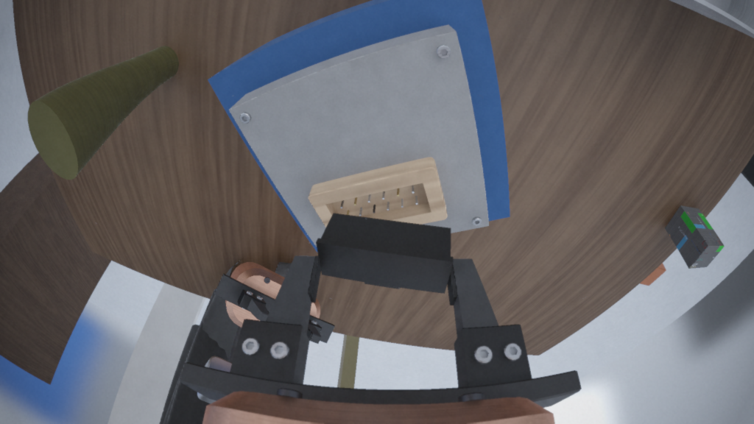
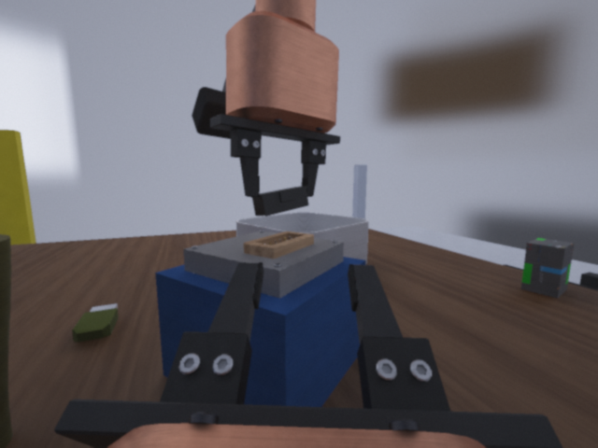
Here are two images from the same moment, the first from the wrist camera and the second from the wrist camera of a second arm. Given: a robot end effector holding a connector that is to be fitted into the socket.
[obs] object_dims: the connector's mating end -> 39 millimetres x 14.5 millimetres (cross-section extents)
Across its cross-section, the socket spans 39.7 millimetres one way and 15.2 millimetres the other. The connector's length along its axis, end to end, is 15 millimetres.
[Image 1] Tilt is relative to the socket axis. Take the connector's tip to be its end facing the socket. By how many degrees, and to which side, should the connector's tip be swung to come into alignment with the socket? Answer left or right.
7.6 degrees, left
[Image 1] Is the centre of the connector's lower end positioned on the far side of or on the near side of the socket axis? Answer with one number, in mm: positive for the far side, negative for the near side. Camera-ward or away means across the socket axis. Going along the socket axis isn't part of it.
-5.2
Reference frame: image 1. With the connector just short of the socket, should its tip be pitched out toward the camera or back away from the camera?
Out toward the camera
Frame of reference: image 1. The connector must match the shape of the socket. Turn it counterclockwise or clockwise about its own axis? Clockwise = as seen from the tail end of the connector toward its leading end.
Counterclockwise
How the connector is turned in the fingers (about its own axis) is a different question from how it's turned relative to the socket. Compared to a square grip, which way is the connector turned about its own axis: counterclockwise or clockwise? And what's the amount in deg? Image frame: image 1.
Clockwise, 0.3°
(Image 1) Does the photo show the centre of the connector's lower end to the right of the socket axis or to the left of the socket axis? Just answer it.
Right
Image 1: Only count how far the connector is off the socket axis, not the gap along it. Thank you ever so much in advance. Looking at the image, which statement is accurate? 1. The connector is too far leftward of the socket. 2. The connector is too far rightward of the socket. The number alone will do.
2
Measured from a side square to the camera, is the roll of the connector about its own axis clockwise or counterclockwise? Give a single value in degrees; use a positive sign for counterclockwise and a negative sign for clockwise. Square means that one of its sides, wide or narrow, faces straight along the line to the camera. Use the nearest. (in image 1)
8.2
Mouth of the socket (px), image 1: (378, 208)
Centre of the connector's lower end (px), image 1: (390, 236)
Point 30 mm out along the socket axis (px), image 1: (372, 269)
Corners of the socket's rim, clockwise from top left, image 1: (325, 204), (422, 182), (431, 212), (340, 229)
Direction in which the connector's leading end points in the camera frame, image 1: [0.19, -0.60, 0.77]
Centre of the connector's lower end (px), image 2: (282, 210)
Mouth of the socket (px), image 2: (281, 238)
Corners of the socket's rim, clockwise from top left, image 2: (254, 242), (288, 232), (304, 235), (272, 245)
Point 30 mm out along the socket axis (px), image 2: (280, 197)
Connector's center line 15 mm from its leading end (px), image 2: (279, 190)
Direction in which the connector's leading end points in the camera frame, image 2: [0.15, 0.98, 0.16]
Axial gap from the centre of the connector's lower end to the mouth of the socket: 19.4 mm
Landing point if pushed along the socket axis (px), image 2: (283, 236)
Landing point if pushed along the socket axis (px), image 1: (392, 199)
